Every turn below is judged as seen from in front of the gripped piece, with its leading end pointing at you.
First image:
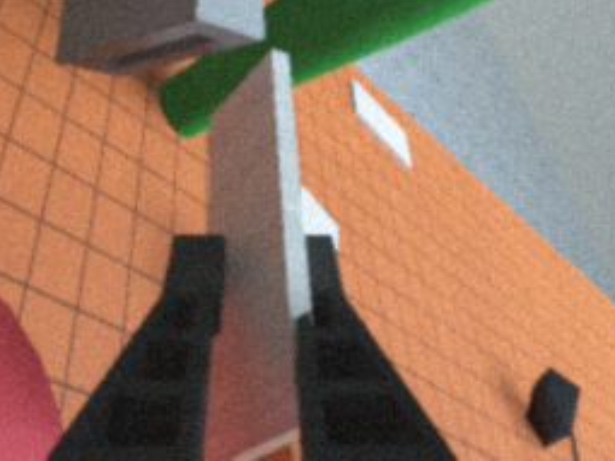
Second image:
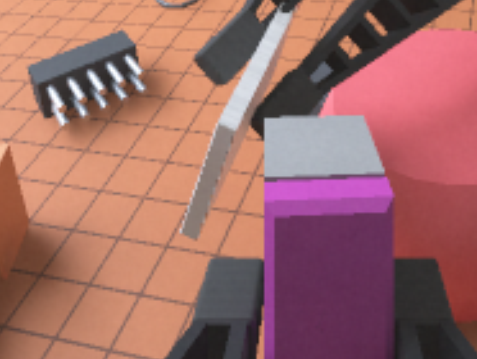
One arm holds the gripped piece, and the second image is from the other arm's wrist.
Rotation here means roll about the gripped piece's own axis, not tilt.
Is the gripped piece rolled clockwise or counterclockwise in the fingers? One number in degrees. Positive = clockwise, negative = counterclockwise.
-29

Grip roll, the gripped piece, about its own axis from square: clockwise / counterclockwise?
Counterclockwise
